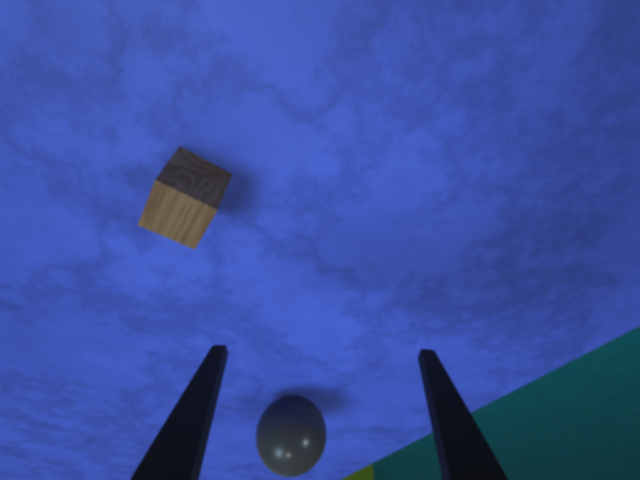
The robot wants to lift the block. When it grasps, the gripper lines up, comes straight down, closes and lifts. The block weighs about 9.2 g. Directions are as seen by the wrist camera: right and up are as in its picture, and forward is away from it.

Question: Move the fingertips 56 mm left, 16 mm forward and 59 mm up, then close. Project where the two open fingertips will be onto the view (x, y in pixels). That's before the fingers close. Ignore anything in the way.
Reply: (104, 194) and (273, 197)

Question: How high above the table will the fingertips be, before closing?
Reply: 11 mm

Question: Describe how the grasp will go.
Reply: It's held firmly, and lifts cleanly.
